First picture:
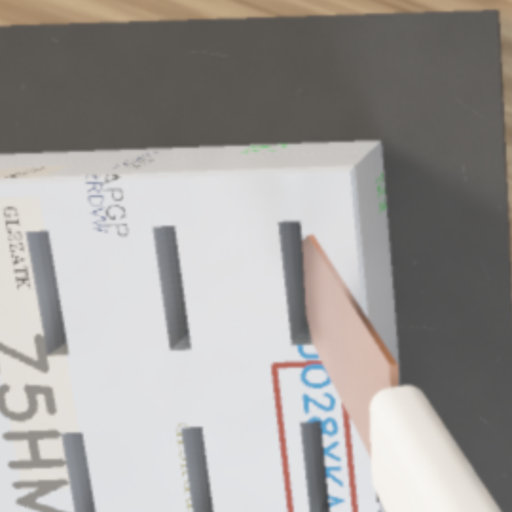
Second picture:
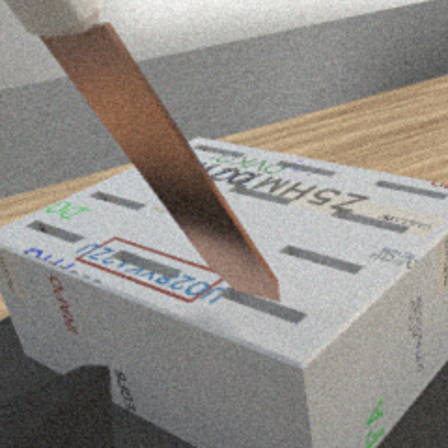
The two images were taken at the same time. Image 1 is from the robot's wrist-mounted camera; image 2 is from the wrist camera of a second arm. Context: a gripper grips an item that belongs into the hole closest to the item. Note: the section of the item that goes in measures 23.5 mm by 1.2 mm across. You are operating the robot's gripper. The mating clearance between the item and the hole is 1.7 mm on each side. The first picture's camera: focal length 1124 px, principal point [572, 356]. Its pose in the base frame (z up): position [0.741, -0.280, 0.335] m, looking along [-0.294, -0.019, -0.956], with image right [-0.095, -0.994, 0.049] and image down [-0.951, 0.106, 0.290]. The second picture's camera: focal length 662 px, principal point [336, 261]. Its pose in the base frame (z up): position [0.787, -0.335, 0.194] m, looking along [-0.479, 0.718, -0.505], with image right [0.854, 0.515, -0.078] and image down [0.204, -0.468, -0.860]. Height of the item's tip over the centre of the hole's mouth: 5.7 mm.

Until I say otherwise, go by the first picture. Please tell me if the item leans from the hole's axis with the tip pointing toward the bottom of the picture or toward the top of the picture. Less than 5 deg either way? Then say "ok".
Up
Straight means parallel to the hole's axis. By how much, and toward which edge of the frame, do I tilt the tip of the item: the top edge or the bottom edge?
7° toward the bottom edge
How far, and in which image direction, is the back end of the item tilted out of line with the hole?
20° to the right
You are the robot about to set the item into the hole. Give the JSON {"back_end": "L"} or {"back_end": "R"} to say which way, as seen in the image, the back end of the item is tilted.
{"back_end": "R"}
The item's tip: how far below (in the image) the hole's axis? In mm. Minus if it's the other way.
-2.7
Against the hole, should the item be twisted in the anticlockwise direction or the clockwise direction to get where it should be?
anticlockwise
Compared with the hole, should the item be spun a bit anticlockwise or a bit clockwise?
anticlockwise
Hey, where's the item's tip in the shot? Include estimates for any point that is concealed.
[305, 277]
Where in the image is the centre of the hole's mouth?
[295, 284]
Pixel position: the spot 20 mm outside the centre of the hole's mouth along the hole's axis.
[276, 307]
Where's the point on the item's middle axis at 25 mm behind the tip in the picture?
[330, 321]
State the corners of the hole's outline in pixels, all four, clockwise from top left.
[277, 221], [300, 220], [313, 344], [291, 345]
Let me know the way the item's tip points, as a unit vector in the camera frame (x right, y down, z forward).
[-0.39, -0.39, 0.84]
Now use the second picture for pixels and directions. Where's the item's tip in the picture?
[257, 295]
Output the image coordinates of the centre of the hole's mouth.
[260, 304]
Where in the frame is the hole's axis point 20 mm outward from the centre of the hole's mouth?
[249, 235]
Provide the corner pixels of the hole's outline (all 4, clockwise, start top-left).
[216, 295], [228, 286], [308, 314], [296, 324]
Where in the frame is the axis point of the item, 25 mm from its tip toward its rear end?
[206, 222]
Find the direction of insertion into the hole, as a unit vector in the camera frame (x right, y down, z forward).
[0.08, 0.86, 0.50]
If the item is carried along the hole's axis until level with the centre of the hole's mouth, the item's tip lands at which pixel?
[260, 314]
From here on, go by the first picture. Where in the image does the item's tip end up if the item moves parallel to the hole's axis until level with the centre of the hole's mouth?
[310, 271]
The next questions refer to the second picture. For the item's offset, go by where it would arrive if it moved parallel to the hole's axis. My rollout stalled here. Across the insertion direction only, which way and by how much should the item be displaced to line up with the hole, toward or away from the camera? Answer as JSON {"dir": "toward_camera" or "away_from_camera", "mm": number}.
{"dir": "away_from_camera", "mm": 4.2}
